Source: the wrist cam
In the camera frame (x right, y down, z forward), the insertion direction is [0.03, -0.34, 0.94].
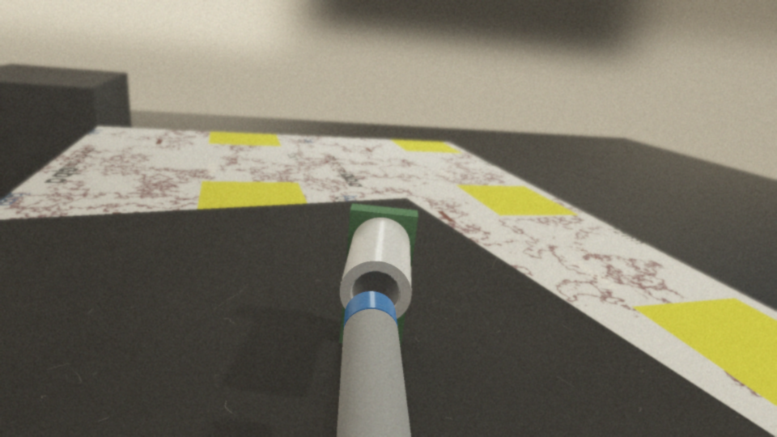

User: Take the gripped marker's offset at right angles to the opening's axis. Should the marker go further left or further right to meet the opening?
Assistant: right
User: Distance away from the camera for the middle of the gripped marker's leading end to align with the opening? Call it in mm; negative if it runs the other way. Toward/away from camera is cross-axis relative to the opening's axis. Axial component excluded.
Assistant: 2
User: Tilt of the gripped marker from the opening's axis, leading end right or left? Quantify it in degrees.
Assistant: 4° left
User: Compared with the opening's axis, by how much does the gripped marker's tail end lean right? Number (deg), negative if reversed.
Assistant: 4
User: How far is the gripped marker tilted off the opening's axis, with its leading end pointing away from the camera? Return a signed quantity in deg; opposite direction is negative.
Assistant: 0
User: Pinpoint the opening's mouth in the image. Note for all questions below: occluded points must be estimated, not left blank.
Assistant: x=375, y=293
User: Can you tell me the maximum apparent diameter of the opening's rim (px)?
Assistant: 47
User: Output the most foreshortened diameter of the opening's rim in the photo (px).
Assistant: 42
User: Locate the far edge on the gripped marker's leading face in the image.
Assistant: x=368, y=331
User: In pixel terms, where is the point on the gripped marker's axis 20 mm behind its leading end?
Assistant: x=371, y=349
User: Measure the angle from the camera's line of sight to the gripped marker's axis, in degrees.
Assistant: 31
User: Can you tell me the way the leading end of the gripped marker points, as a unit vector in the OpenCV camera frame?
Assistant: [-0.05, -0.34, 0.94]
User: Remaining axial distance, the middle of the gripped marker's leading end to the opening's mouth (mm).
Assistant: 16 mm
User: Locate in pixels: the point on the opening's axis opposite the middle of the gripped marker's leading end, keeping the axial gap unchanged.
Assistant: x=372, y=317
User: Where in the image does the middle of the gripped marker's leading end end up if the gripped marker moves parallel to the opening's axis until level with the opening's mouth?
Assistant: x=373, y=288
